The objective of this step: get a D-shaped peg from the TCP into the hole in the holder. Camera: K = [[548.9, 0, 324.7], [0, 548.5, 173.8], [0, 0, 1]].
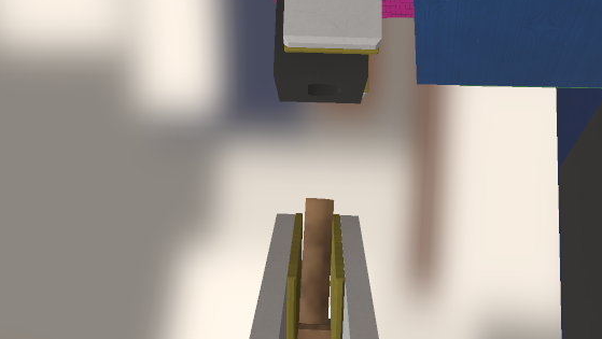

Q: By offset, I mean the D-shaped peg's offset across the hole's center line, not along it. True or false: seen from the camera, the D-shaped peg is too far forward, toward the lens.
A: False

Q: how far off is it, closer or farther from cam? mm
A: farther, 4.1 mm

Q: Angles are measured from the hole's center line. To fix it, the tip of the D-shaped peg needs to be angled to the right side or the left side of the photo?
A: It needs to be angled to the left side.

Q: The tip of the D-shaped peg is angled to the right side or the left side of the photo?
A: It is angled to the right side.

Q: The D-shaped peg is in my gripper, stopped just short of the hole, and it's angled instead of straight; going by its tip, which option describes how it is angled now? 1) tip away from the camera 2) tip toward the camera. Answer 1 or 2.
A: 2

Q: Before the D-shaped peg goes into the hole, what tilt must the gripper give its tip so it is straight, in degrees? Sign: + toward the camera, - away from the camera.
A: -3.0°
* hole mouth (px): [320, 90]
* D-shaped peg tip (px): [316, 199]
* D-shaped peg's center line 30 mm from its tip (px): [309, 321]
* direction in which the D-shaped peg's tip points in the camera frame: [0.05, -0.99, 0.10]
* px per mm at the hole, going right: 4.0
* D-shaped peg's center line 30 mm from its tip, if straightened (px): [312, 322]
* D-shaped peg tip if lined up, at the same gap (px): [317, 197]
